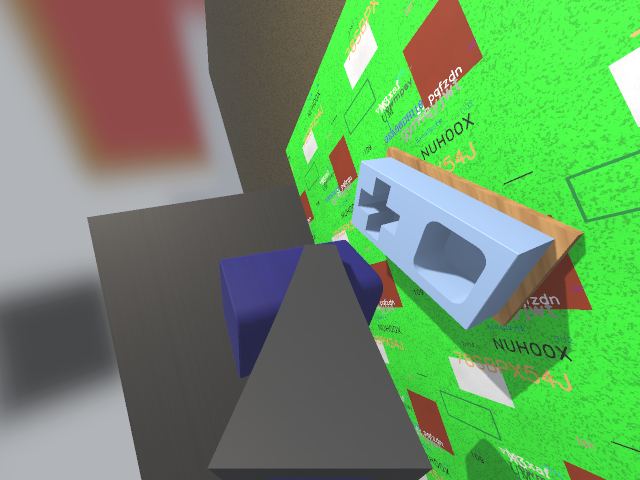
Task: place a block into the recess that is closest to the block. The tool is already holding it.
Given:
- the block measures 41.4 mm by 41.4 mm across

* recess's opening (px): [444, 262]
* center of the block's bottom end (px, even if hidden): [353, 285]
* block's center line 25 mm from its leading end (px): [313, 295]
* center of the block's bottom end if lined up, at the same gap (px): [358, 294]
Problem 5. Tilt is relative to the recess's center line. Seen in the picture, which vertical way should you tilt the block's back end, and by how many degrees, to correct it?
Down, 4°
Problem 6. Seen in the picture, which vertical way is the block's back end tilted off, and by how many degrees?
Up, 4°
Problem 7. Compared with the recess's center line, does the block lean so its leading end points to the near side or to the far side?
far side
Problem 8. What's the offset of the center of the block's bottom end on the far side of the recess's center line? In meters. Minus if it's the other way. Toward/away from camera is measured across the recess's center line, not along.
0.0018
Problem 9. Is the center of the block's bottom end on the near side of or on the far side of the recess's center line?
far side
